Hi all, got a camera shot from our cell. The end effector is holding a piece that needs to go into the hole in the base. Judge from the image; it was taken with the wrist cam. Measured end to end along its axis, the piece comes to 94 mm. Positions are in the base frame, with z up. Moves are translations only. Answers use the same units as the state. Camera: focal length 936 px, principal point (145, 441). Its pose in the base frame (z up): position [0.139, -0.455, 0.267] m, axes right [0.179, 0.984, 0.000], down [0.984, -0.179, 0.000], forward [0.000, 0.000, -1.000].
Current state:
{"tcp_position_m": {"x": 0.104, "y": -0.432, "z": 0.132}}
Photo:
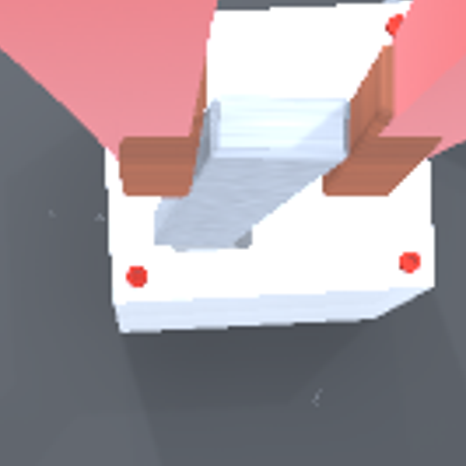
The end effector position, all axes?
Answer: {"x": 0.104, "y": -0.432, "z": 0.132}
